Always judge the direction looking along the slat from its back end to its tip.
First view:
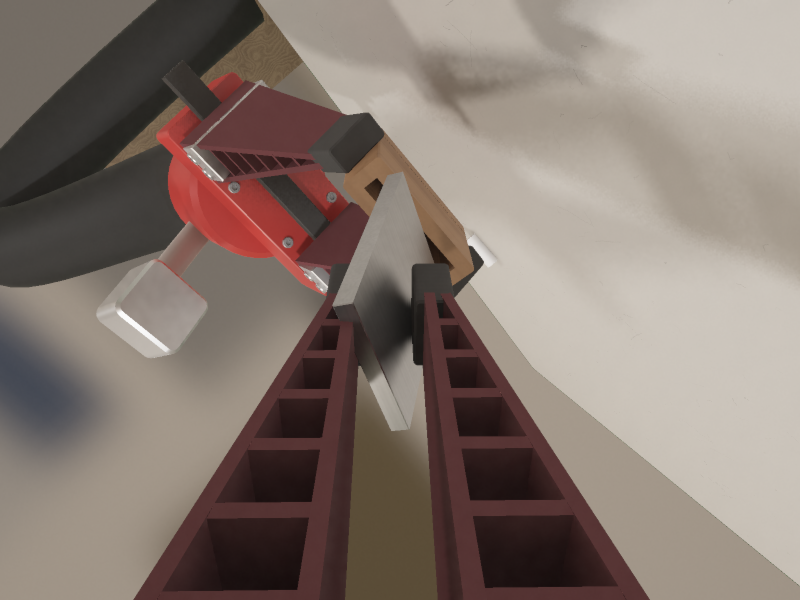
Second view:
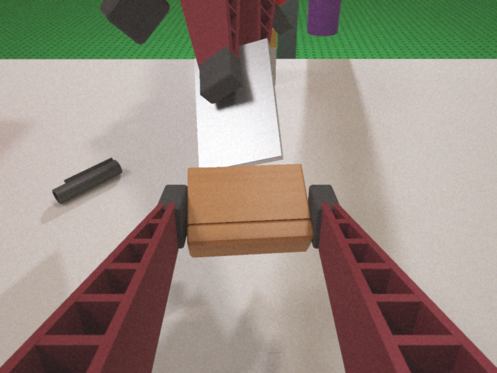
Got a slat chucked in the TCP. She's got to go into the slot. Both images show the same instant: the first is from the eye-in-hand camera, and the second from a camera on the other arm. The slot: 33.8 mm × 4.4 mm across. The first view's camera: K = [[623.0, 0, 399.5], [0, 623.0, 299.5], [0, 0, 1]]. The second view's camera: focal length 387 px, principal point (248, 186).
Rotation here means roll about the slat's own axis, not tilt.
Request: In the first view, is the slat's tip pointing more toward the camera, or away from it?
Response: Away
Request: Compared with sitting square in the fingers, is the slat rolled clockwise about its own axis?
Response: No
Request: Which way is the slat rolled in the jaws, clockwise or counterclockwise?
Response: Counterclockwise
